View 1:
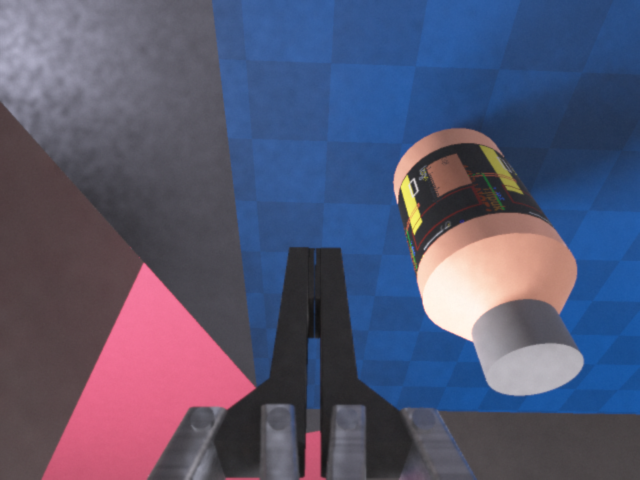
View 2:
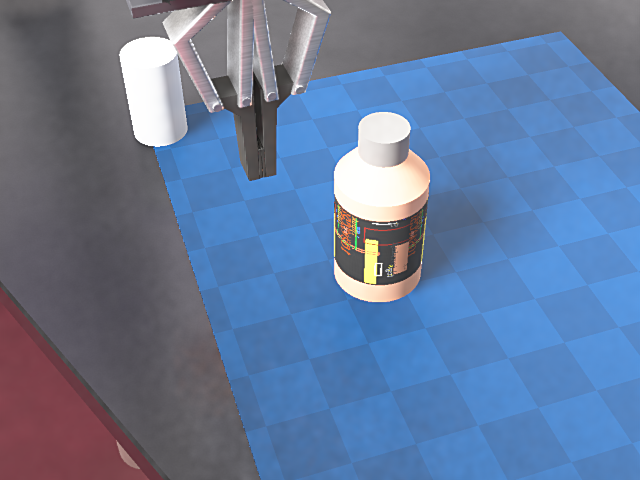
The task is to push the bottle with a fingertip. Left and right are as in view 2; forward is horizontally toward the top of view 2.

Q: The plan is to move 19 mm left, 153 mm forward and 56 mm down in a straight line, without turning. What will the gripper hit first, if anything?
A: Nothing
